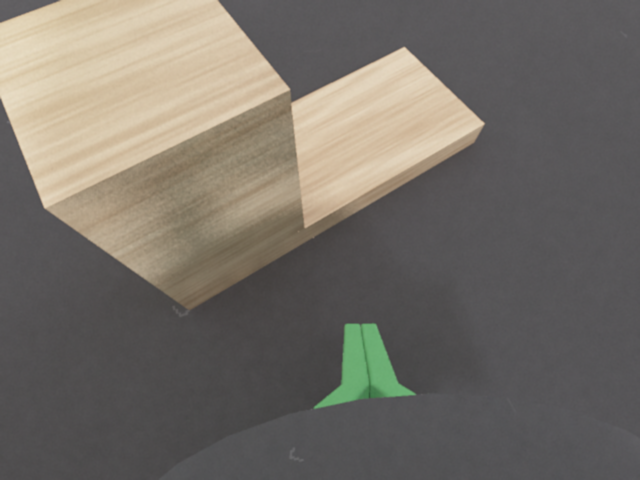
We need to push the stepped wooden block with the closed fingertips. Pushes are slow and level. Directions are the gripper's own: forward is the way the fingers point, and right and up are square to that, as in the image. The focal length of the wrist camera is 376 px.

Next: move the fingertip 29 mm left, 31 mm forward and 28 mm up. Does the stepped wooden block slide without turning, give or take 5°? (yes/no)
yes

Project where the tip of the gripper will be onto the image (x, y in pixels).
(259, 204)

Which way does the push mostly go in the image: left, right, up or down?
up

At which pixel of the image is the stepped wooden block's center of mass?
(232, 157)

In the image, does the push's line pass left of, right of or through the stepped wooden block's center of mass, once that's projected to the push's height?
Through it

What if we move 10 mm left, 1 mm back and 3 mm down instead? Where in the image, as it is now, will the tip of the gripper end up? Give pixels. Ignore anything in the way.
(321, 351)
